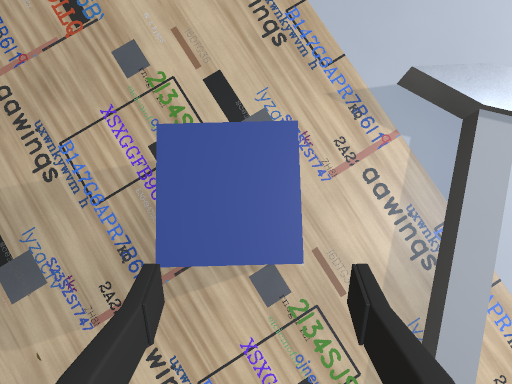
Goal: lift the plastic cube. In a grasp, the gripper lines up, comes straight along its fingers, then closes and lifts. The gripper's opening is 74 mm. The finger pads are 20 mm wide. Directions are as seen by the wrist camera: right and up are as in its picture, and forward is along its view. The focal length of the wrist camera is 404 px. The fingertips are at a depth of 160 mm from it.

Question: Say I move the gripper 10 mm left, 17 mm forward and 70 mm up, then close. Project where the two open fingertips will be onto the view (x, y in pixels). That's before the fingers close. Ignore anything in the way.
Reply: (148, 114) and (317, 114)

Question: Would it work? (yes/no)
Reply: yes

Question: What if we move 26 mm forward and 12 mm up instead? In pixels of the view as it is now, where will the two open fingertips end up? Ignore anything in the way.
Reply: (175, 243) and (336, 244)

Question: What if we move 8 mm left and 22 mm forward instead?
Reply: (157, 271) and (321, 272)

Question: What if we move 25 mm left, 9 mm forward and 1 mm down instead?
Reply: (107, 280) and (283, 281)

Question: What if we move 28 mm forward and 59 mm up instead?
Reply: (176, 143) and (335, 143)
